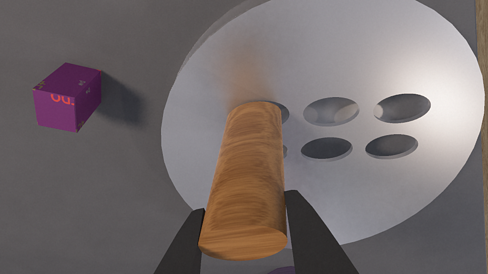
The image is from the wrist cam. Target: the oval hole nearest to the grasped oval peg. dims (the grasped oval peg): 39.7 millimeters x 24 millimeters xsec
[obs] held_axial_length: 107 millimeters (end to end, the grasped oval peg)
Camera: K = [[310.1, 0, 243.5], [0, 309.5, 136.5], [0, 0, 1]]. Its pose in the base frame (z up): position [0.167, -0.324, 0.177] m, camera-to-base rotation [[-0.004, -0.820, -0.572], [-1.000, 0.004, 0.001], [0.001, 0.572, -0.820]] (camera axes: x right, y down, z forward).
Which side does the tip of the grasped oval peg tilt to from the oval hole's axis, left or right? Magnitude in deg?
Right, 4°

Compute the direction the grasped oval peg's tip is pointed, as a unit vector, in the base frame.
[-0.01, -0.07, -1.00]

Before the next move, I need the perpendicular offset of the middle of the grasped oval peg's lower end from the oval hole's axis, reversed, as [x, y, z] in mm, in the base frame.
[0.0, -5.6, 0.0]

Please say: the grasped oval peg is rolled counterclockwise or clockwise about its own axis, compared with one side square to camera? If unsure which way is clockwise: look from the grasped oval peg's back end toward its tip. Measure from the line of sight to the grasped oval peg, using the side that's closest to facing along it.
Counterclockwise

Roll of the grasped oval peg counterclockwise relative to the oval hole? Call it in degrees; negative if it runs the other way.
13

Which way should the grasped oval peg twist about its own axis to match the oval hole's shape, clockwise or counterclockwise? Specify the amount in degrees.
Clockwise, 13°

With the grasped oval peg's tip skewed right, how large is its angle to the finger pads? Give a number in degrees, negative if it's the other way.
4

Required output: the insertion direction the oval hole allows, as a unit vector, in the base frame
[0.00, 0.00, -1.00]
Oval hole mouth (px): (261, 115)
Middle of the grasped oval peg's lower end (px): (253, 116)
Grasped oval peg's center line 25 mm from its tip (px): (251, 136)
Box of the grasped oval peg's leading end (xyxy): [226, 101, 281, 131]
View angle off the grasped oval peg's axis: 31°
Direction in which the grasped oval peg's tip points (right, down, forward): [0.07, -0.57, 0.82]
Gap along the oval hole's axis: 1.6 mm
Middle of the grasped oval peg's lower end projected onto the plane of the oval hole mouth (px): (253, 115)
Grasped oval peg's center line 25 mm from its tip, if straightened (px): (254, 136)
